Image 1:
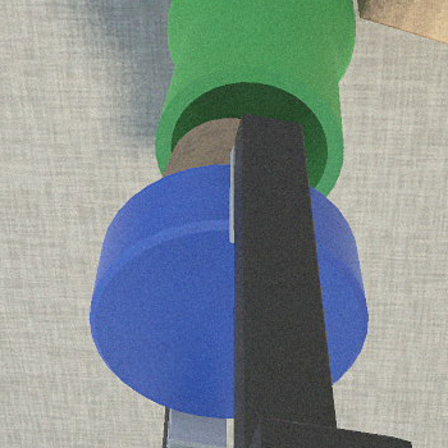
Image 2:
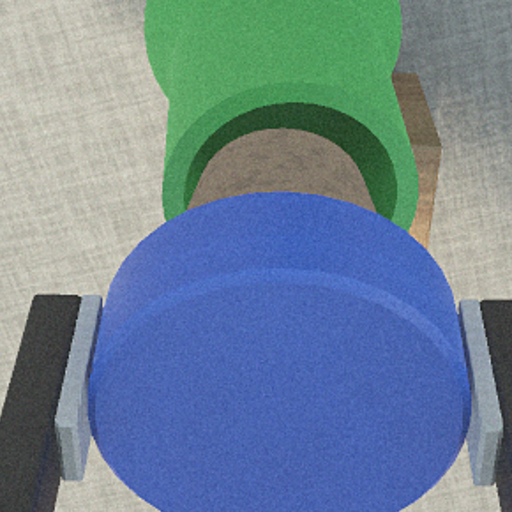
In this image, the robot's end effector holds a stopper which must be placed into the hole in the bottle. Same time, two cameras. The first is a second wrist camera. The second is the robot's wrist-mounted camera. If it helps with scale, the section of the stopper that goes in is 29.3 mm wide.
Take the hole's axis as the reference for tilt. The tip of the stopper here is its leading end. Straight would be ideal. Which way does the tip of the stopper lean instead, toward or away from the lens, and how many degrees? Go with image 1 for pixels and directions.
Toward the lens, 4°
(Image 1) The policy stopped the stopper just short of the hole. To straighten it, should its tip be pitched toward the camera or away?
Its tip should be pitched away from the camera.
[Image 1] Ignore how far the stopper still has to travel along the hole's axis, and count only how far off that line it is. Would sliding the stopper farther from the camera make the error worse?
Yes
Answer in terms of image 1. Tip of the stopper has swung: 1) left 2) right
1
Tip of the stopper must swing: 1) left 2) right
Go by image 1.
2
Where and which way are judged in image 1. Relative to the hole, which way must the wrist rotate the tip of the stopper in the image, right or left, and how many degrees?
Right, 4 degrees
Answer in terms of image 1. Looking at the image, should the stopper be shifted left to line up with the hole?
No
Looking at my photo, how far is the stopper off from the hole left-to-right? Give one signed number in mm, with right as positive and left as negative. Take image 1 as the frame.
-3.0 mm
